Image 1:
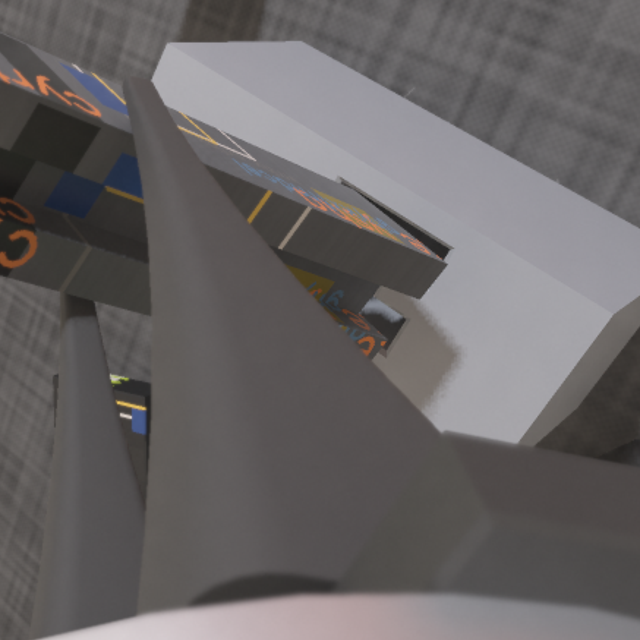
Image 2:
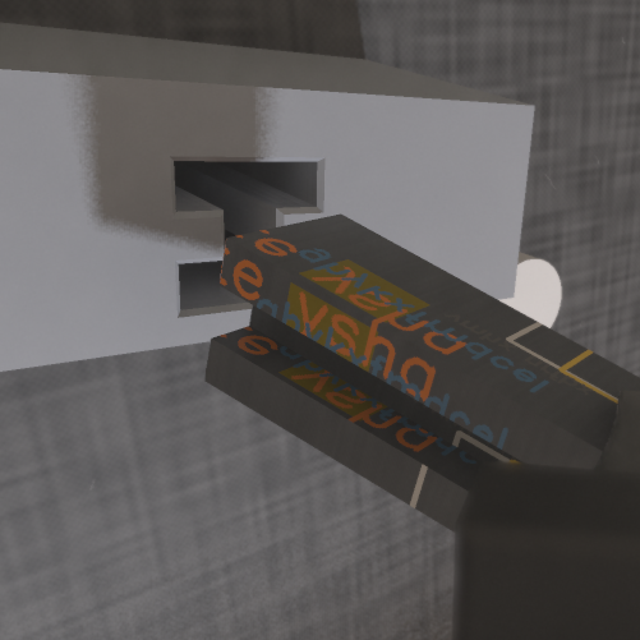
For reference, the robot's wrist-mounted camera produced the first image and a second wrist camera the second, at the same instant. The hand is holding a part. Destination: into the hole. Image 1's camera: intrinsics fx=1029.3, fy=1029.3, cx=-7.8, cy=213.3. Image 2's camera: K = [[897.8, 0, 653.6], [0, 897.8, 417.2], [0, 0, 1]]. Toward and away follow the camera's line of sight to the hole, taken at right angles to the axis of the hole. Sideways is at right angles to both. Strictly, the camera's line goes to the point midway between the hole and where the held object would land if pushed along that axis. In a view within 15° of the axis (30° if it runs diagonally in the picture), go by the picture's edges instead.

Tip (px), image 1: (361, 280)
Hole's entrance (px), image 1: (361, 266)
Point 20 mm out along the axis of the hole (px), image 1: (317, 282)
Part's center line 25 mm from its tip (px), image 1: (283, 252)
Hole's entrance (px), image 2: (253, 235)
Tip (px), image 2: (269, 291)
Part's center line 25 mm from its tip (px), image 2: (388, 359)
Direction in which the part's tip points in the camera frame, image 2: [-0.86, -0.48, 0.17]
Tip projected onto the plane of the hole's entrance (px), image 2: (219, 262)
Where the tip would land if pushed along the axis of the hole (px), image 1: (398, 266)
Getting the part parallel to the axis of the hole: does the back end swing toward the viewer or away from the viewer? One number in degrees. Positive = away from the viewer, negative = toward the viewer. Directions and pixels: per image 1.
0
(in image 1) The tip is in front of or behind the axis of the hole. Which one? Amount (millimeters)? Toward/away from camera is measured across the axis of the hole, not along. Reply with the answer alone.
7.5 mm in front
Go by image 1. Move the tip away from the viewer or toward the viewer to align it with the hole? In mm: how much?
7.5 mm away
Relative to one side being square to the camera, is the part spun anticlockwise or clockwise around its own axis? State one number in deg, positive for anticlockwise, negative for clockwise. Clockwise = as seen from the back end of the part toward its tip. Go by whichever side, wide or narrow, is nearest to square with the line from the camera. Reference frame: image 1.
-19
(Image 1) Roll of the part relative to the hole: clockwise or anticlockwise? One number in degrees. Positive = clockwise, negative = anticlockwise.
1
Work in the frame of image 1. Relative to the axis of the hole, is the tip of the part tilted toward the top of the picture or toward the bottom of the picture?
Down
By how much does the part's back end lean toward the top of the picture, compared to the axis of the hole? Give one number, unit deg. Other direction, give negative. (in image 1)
23
